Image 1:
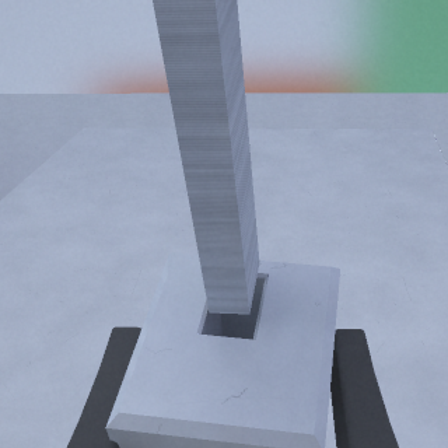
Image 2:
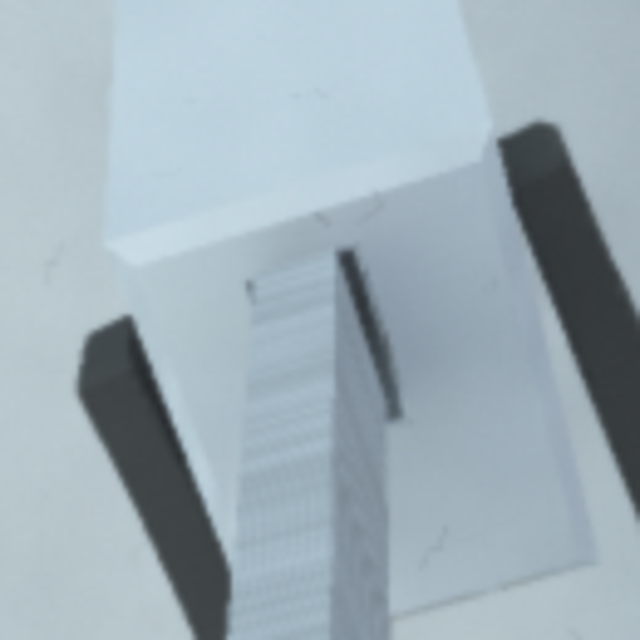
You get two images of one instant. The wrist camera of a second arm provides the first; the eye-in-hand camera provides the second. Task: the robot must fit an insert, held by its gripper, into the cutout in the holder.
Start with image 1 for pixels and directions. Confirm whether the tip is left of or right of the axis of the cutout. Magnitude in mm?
right, 0.2 mm
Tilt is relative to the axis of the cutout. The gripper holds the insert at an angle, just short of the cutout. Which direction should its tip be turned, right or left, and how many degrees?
Left, 3 degrees
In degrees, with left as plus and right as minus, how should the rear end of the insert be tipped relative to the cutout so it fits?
-3°
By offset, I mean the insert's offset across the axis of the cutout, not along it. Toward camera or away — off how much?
2.0 mm away from the camera.
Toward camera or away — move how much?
2.0 mm toward the camera.
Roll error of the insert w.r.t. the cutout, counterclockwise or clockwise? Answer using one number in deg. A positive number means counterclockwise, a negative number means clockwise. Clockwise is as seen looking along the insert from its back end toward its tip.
1
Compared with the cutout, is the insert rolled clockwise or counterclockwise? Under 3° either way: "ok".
ok
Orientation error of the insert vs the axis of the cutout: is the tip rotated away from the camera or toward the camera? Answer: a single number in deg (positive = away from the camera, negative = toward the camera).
-1
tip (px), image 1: [235, 286]
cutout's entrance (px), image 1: [234, 302]
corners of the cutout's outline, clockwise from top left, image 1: [217, 271], [265, 275], [252, 337], [200, 331]
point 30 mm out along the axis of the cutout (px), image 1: [224, 101]
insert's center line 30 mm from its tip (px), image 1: [208, 79]
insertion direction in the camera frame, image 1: [0.00, 0.63, 0.78]
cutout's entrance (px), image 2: [331, 354]
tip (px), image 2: [321, 337]
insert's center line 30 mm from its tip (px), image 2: [316, 561]
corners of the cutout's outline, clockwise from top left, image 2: [252, 283], [354, 252], [405, 421], [309, 450]
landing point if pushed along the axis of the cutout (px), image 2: [320, 328]
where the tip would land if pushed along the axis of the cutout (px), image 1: [235, 293]
